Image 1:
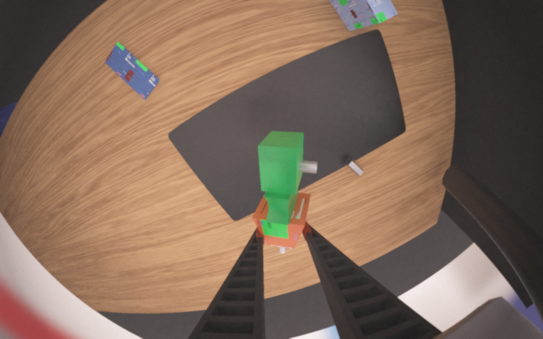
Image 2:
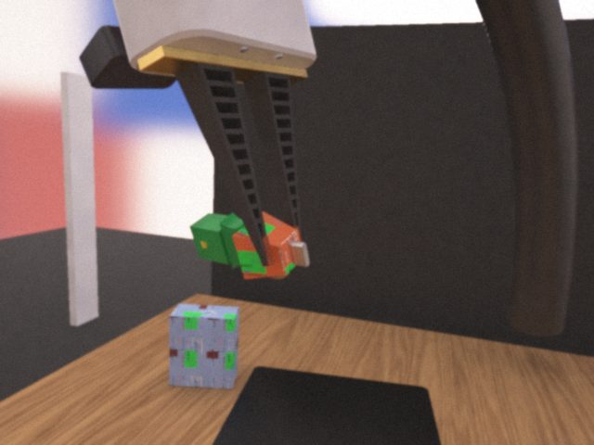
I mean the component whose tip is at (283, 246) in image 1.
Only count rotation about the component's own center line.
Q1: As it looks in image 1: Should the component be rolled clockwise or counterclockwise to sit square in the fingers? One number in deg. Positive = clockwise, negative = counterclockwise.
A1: -19

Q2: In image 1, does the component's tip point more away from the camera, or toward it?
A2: Away

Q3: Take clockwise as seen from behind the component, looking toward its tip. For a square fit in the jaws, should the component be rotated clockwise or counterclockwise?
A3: Counterclockwise
